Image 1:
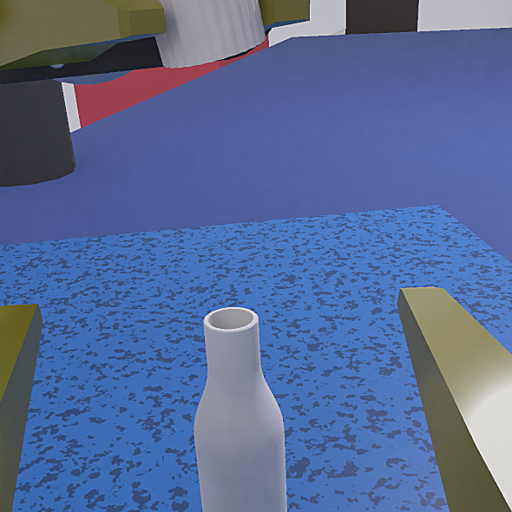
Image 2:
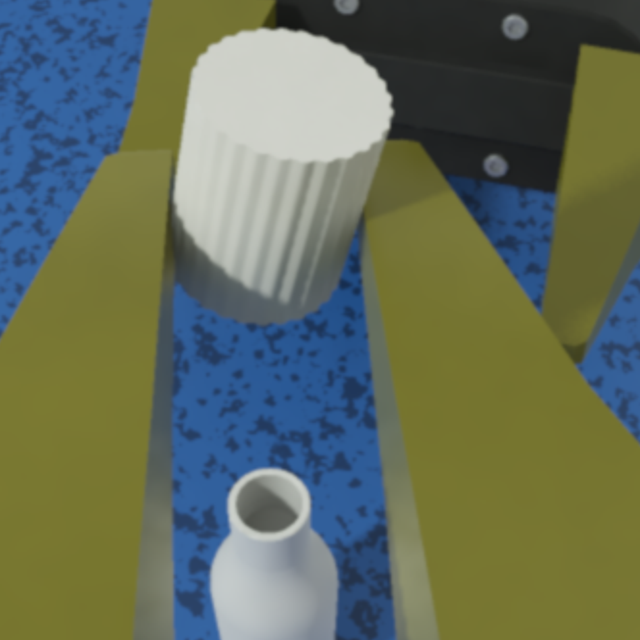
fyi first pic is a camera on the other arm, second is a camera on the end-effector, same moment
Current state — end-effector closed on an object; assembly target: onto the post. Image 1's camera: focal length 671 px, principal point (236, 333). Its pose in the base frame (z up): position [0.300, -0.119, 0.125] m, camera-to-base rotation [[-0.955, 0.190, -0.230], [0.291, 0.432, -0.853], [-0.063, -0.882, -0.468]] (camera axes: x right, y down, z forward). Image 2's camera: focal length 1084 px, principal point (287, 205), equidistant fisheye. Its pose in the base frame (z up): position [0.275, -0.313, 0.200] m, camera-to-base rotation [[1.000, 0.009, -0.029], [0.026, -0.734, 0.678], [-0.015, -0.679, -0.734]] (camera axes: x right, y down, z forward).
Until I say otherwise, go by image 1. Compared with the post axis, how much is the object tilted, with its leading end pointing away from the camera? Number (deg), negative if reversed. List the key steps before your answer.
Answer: If it were straight, the object would be seen about 85° from end-on
It's seen about 81° from end-on
Its top leans 85 - 81 = 4° toward the camera, so its leading end points away from the camera
So: 4
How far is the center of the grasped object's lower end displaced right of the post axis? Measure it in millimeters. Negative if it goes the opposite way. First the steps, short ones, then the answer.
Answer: Leading end at (214, 51), post at (230, 318)
Gap along the axis ≈ 52.8 mm
Pushed straight on, it lands at (233, 322)
Its miss has a component of 2.6 px right
Scale that way ≈ 4.73 px/mm
Offset = 2.6 / 4.73 = 0.5 mm
So: 0.5
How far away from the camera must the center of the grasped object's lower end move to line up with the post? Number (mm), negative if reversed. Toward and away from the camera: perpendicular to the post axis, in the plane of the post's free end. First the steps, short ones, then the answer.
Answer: Image 1: leading end at (214, 51), post at (230, 318)
Image 2: leading end at (254, 255), post at (269, 503)
Let g be the gap along the axis, d the offset away from image 1's camera, and s the offset to the right in image 1
s ≈ 0.6 mm
In image 1 it looks 46.4 mm out along the axis: 0.89 g + 0.45 d = 46.4
In image 2 it looks 25.6 mm out along the axis: 0.45 g - 0.84 d + 0.31 s = 25.6
Solving: g = 53.1 mm, d = -1.8 mm
So: 1.8
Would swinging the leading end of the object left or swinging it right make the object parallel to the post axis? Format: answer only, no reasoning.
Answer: Left
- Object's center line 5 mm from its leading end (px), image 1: (206, 20)
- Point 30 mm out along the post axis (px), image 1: (220, 179)
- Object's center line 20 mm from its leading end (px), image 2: (288, 111)
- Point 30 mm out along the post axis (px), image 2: (261, 390)
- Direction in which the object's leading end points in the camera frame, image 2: [-0.17, 0.69, 0.71]
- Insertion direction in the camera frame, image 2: [0.01, 0.68, 0.73]
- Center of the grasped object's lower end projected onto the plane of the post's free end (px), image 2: (268, 492)
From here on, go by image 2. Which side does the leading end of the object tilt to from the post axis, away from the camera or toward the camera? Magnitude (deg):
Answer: Toward, 1°
